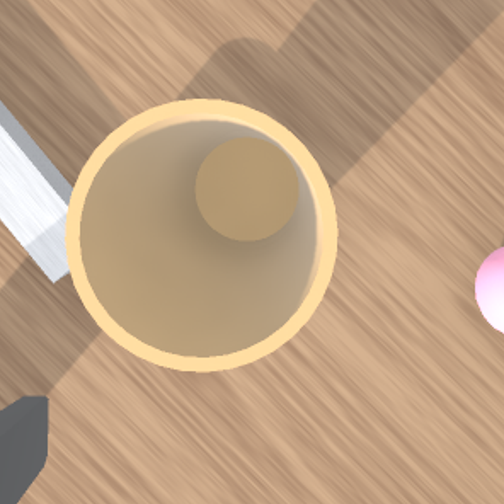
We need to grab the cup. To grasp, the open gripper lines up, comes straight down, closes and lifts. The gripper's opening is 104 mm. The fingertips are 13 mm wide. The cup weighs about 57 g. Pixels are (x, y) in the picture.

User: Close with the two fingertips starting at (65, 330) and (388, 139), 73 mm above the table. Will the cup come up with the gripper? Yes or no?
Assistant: Yes
